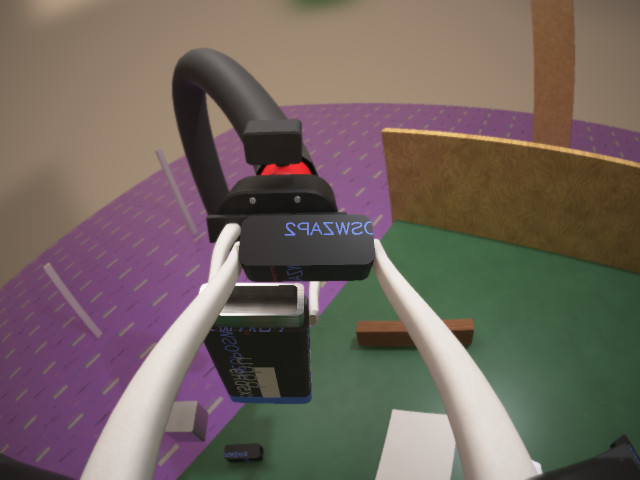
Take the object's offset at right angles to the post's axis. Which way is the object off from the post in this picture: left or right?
right
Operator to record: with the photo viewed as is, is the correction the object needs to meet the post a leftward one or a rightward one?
Leftward
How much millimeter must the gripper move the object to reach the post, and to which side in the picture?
26.2 mm to the left
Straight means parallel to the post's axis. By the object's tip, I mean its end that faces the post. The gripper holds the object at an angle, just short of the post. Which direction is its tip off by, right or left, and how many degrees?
Right, 2.9 degrees
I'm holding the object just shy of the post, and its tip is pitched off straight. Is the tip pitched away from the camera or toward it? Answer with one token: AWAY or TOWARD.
AWAY
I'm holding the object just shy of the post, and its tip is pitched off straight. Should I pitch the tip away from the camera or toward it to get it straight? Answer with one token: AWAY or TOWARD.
TOWARD
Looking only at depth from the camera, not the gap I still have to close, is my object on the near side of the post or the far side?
It's on the far side.
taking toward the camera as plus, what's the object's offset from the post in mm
-4.8 mm
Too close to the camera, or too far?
Too far.
